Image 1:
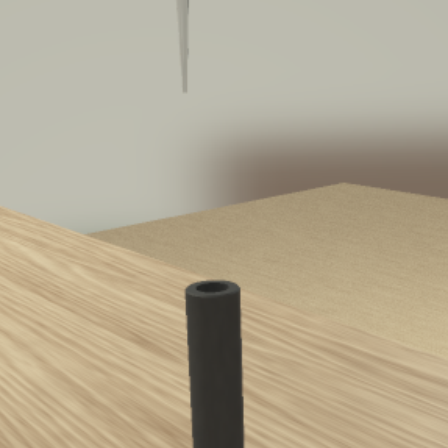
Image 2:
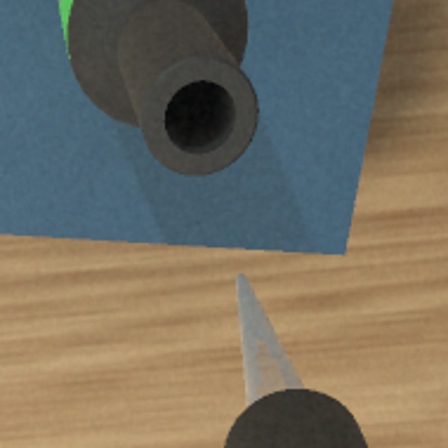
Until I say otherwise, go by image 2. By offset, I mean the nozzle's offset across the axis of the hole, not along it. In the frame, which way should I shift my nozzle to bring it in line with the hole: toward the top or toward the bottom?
top
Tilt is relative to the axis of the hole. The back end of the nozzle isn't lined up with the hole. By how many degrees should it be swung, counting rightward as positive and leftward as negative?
+4°
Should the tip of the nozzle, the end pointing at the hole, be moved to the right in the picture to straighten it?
No
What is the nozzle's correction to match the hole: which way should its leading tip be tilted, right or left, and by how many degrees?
Left, 4 degrees
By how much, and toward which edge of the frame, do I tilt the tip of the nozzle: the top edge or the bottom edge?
3° toward the top edge
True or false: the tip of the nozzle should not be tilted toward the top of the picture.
False
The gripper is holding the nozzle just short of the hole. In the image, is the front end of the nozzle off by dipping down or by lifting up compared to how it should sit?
down
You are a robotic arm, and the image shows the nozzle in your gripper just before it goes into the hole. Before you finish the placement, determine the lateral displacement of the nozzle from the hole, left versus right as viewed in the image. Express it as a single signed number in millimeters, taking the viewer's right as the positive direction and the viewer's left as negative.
-1.1 mm
